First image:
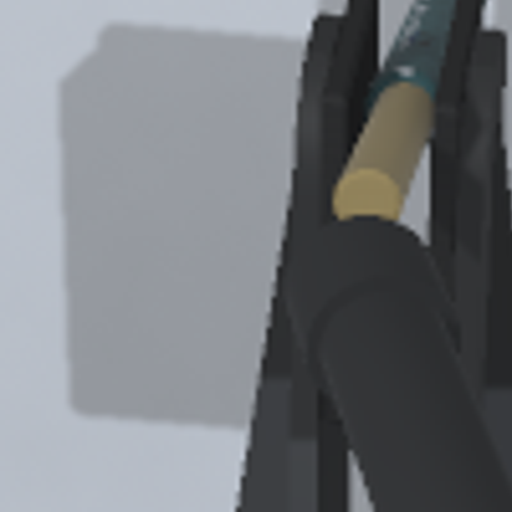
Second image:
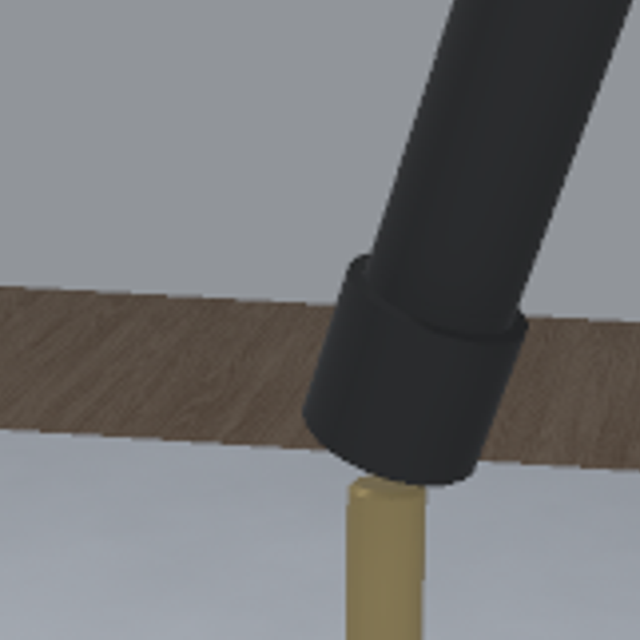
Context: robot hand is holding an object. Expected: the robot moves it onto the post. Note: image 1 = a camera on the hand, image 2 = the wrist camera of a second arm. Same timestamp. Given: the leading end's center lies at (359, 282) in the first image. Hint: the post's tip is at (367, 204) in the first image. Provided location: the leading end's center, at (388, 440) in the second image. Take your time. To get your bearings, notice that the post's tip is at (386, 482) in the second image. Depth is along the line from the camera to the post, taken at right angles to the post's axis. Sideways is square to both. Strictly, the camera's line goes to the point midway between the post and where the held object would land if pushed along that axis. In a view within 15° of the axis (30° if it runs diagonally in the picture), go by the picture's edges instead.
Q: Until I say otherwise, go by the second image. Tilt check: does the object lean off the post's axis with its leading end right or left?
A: Left
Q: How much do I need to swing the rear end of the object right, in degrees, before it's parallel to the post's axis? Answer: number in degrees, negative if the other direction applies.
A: -16.8
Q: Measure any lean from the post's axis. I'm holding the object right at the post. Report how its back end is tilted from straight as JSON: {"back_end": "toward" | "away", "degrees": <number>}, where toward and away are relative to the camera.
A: {"back_end": "toward", "degrees": 12.1}
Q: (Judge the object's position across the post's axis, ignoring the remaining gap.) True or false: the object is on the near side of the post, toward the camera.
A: True
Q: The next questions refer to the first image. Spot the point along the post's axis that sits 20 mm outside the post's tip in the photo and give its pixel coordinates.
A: (339, 272)
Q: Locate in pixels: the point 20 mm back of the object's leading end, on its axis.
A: (410, 414)
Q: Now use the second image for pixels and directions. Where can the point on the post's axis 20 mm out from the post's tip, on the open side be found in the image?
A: (392, 171)
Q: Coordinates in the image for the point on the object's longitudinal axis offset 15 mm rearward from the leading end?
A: (465, 222)
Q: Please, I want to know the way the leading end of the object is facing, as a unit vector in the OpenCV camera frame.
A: [-0.31, 0.77, 0.56]
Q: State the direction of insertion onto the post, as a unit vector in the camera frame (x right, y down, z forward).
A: [-0.02, 0.92, 0.40]
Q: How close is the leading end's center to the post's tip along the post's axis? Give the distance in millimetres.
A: 4.0 mm
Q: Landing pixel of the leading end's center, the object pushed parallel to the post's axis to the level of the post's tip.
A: (387, 502)
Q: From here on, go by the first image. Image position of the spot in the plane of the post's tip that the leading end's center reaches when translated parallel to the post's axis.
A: (364, 268)
